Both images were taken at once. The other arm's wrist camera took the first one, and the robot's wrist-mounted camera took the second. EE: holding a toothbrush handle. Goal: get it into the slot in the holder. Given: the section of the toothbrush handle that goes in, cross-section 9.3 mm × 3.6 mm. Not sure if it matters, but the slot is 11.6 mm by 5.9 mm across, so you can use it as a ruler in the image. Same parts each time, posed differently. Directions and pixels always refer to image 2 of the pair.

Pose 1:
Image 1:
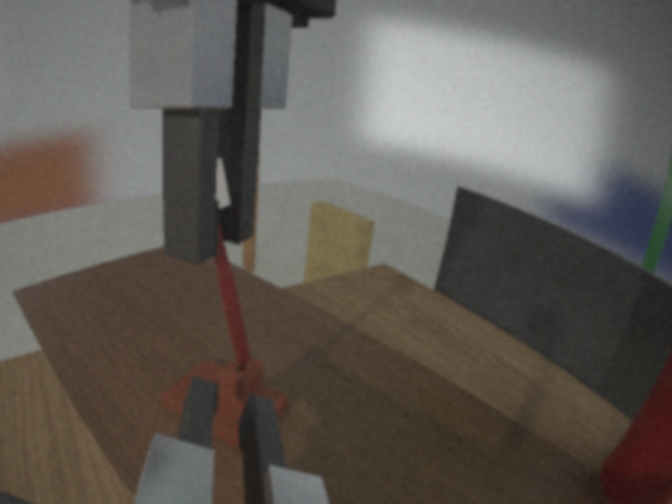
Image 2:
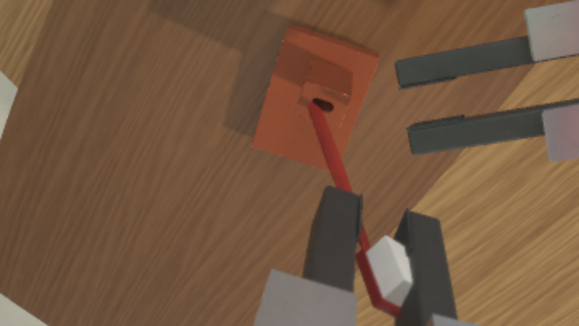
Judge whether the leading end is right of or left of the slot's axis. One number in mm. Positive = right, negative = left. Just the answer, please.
-3.8
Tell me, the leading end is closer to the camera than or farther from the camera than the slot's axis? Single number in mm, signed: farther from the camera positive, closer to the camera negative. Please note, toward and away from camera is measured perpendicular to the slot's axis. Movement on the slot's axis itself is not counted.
+1.3
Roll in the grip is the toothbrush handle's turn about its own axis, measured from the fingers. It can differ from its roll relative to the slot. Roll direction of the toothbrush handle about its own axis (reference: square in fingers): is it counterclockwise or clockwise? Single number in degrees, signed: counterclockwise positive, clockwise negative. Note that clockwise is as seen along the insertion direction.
-25
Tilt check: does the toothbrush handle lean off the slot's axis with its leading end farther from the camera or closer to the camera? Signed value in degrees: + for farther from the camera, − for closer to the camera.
-2
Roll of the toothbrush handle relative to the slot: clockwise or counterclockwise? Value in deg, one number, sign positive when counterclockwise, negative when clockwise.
-25

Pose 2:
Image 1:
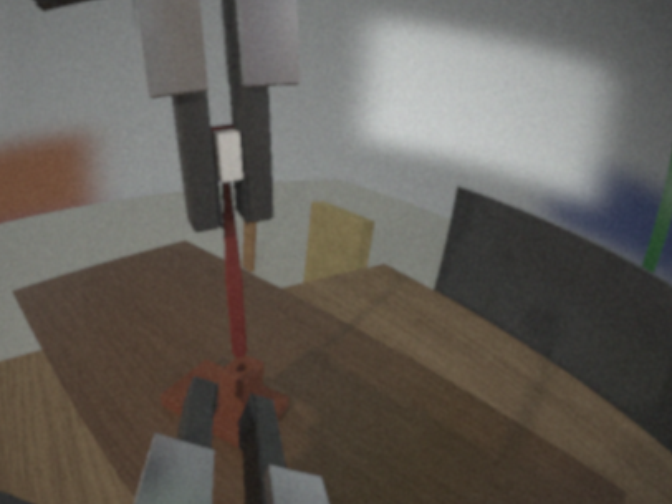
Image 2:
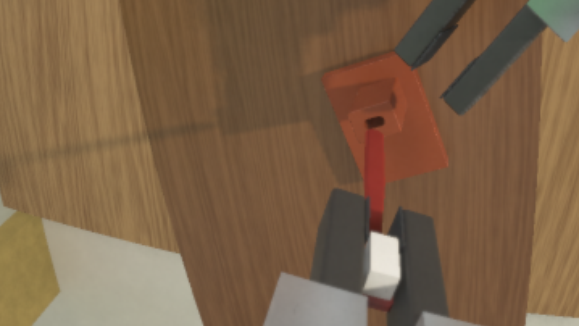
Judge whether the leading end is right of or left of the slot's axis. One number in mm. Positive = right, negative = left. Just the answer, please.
+1.7
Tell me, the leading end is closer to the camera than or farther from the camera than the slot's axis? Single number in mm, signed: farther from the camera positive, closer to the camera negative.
+1.1
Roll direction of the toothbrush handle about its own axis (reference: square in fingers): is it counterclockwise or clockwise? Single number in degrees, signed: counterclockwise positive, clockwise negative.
+2
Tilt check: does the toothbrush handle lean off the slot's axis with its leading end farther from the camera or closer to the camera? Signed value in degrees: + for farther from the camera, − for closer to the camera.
+5
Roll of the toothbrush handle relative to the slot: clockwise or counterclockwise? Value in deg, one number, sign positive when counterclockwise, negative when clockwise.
-38

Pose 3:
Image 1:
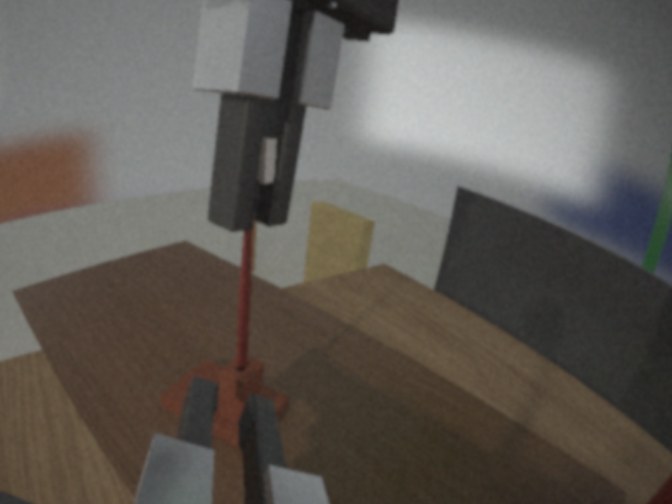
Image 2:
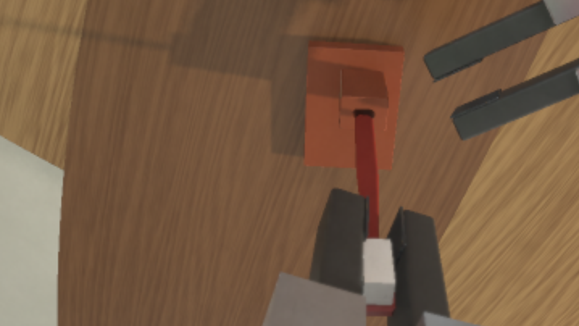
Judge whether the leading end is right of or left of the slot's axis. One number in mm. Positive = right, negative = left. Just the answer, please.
-0.1
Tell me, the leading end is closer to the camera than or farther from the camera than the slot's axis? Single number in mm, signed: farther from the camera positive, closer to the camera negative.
+0.8
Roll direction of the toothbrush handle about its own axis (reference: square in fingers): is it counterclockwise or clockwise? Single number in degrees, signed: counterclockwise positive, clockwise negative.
+15
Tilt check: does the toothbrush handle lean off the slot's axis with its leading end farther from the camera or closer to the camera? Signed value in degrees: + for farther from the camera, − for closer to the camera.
0
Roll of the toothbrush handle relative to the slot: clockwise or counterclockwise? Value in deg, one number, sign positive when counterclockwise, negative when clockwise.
0
